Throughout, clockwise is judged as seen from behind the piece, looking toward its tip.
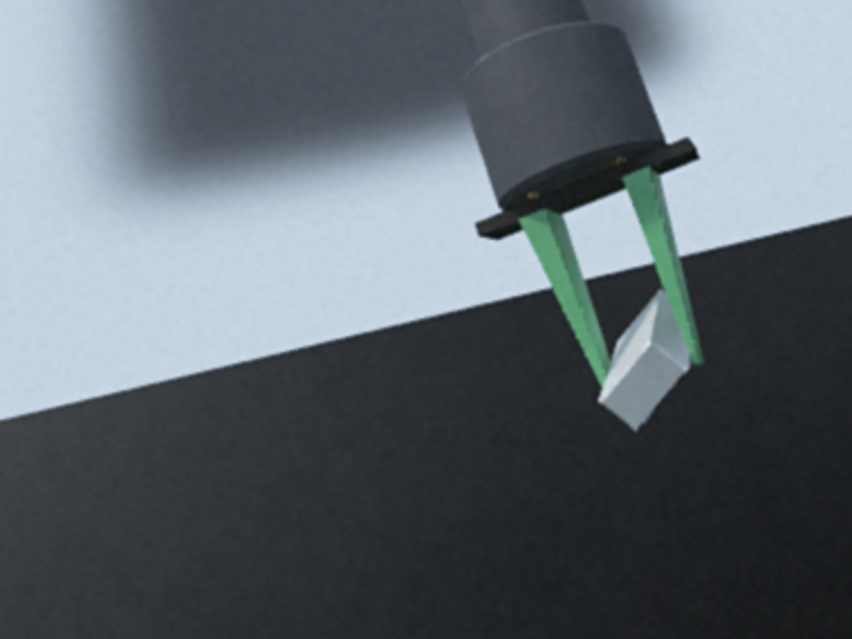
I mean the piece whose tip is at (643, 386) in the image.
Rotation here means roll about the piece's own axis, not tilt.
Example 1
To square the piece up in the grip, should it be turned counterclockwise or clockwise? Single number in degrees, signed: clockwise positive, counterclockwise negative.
-29
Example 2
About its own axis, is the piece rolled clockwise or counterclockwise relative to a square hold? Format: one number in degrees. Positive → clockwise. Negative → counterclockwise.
29
